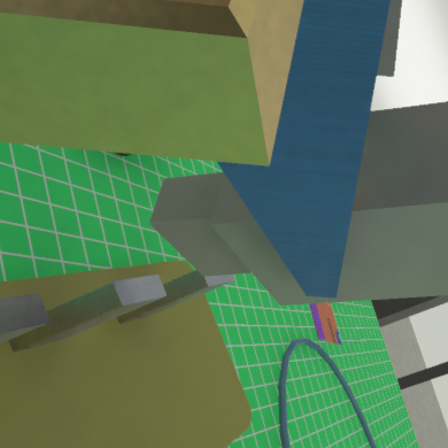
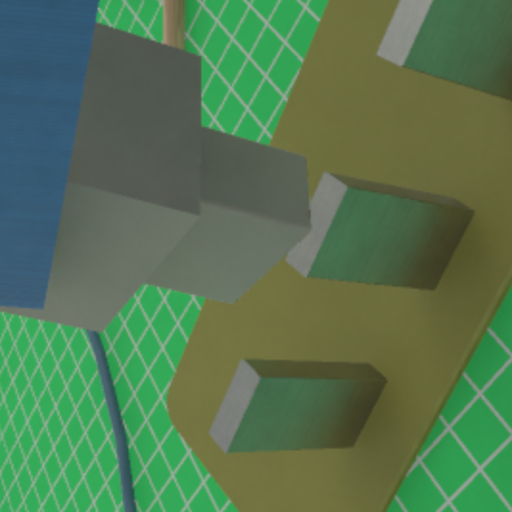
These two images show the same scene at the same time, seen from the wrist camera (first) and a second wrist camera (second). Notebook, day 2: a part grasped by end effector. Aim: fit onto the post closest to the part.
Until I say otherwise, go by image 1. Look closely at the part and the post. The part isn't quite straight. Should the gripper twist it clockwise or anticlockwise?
anticlockwise
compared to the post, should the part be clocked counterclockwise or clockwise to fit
counterclockwise
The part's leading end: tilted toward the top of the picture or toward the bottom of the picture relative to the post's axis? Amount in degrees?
Up, 17°
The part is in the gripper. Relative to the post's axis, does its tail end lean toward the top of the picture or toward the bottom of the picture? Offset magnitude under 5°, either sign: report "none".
Down
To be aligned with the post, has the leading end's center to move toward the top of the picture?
No
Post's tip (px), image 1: [141, 289]
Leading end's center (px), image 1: [184, 230]
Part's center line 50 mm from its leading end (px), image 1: [371, 212]
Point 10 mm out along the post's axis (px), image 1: [172, 275]
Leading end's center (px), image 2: [267, 233]
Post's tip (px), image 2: [315, 224]
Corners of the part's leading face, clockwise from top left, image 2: [307, 153], [312, 231], [232, 306], [230, 235]
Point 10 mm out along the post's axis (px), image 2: [274, 218]
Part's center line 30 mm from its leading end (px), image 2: [92, 187]
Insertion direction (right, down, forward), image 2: [0.83, 0.09, 0.56]
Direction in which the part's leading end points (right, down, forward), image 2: [0.93, 0.22, 0.31]
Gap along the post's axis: 19 mm
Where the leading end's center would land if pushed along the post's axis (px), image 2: [349, 245]
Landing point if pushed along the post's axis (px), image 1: [126, 256]
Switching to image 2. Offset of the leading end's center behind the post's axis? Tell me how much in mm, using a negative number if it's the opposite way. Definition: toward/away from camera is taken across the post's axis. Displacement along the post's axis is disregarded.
-9
